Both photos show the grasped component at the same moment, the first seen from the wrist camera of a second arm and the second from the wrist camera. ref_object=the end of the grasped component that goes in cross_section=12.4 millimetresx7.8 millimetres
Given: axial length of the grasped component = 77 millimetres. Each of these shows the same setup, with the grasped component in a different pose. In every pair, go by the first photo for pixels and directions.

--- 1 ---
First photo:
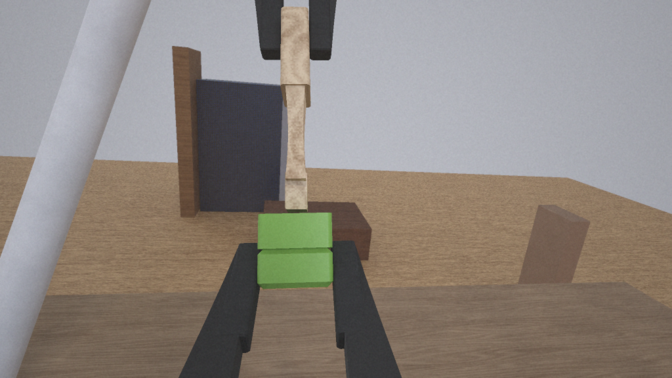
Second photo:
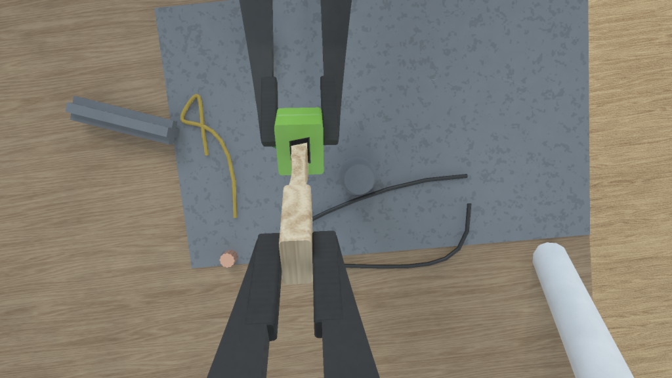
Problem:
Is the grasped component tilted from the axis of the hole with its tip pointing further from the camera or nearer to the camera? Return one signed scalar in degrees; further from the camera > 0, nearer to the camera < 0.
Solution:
0
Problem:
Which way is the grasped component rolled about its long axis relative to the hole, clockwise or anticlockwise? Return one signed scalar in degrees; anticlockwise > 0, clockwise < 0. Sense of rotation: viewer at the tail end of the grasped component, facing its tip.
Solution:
0
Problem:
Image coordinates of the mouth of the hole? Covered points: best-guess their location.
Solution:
[297, 217]
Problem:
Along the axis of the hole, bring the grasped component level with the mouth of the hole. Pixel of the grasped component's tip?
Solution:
[297, 217]

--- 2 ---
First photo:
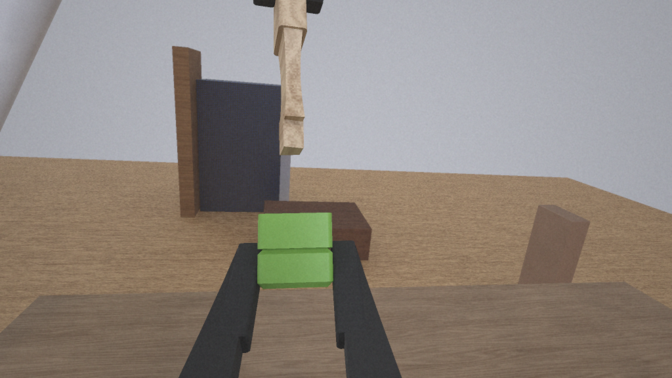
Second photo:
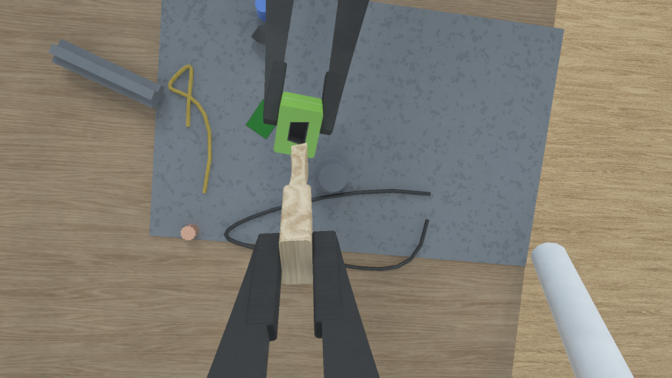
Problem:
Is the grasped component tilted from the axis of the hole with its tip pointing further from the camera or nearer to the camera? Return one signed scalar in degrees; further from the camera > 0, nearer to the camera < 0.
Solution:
0
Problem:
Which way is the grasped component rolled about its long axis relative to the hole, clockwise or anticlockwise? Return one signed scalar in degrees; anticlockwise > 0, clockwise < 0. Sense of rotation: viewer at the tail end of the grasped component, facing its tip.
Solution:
12
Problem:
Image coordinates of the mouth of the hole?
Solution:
[297, 217]
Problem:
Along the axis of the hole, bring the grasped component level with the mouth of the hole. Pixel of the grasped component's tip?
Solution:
[291, 217]

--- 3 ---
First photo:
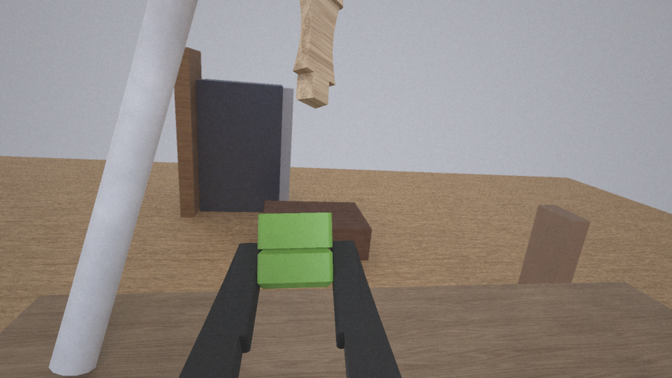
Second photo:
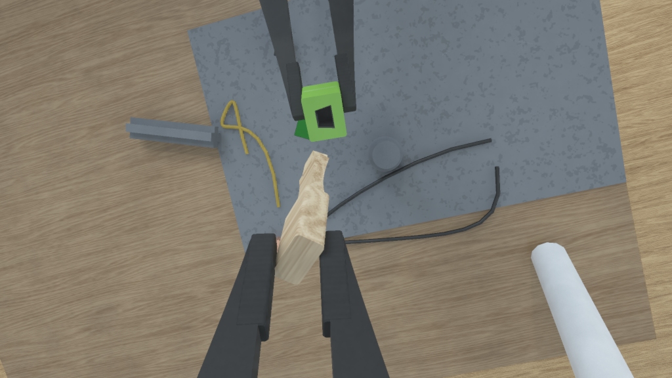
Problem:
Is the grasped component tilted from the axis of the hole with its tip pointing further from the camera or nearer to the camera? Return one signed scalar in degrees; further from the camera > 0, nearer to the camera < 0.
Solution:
4
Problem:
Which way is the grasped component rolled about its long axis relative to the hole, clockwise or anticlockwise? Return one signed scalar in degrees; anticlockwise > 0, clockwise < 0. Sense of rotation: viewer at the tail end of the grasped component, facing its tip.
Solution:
-38
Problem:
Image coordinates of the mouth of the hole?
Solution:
[297, 217]
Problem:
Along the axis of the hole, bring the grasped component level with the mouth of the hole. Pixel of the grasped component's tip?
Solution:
[315, 218]

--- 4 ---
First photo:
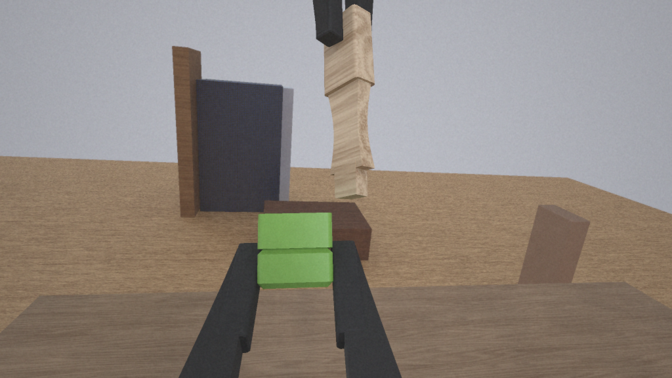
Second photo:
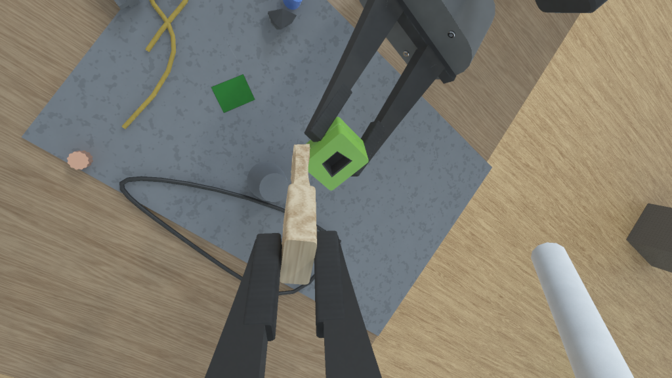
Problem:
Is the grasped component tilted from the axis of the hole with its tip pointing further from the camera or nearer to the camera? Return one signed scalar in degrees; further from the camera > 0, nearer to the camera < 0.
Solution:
0
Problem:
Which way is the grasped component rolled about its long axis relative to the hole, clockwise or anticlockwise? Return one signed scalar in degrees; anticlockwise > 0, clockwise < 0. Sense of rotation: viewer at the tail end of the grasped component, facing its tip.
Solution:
37
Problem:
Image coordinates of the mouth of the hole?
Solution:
[297, 217]
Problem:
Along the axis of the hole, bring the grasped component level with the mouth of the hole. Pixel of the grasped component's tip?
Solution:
[353, 218]
